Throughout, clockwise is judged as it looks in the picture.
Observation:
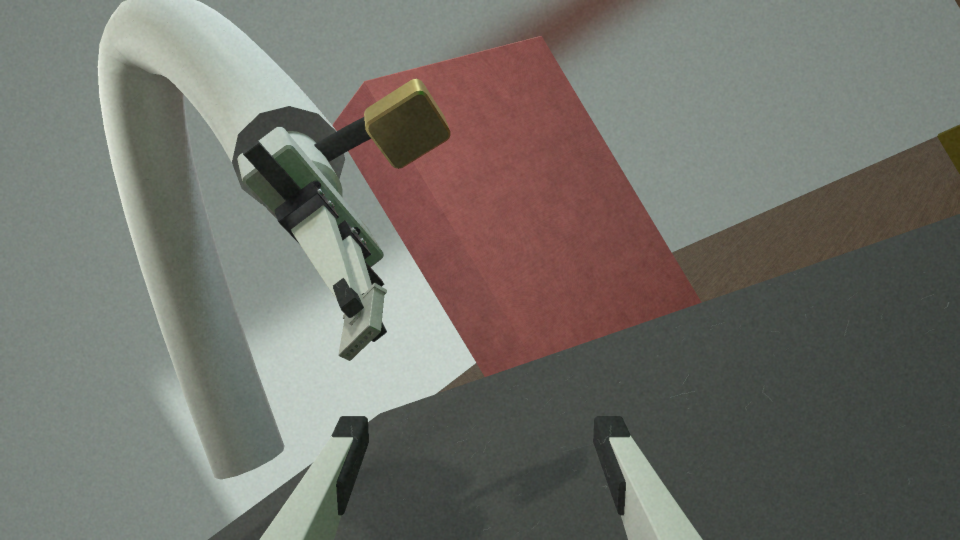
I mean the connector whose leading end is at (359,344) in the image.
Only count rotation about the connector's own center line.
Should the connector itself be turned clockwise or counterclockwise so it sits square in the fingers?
clockwise

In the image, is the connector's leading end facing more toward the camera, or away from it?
toward
